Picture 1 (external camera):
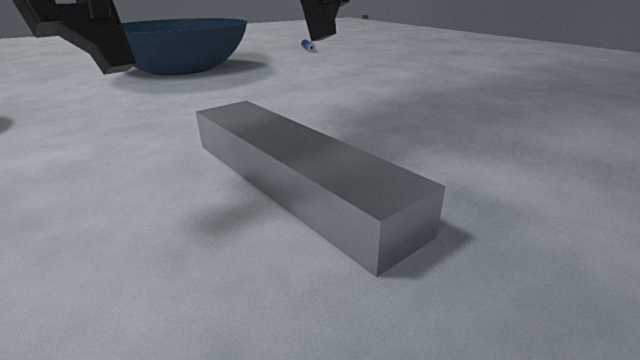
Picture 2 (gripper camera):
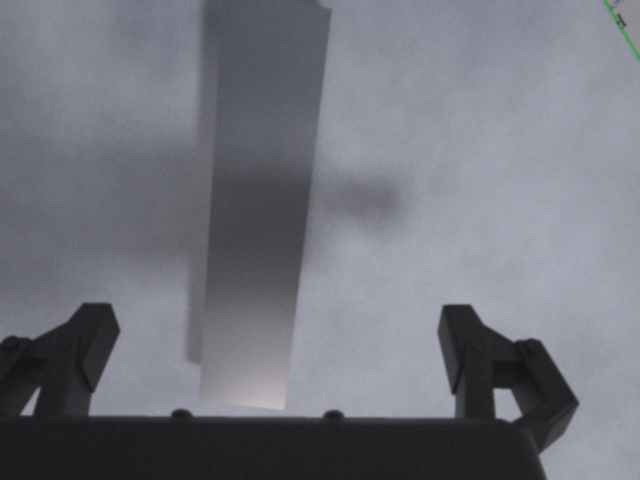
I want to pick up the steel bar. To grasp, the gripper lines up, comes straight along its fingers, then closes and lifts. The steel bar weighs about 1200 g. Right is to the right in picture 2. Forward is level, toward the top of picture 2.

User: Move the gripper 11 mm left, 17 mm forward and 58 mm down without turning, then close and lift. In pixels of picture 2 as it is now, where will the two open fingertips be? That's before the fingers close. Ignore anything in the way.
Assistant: [138, 218] and [385, 218]

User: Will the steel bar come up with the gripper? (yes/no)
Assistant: yes

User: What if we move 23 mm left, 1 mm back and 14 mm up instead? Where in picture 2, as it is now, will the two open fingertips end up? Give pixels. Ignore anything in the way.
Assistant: [18, 342] and [369, 344]

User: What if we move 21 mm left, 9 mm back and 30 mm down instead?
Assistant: [94, 304] and [364, 305]

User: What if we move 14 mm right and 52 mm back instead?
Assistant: [174, 451] and [469, 453]

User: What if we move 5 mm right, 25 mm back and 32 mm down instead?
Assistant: [167, 339] and [429, 340]

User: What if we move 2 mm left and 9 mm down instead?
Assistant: [120, 304] and [426, 306]

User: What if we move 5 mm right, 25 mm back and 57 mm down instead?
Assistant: [185, 310] and [419, 311]
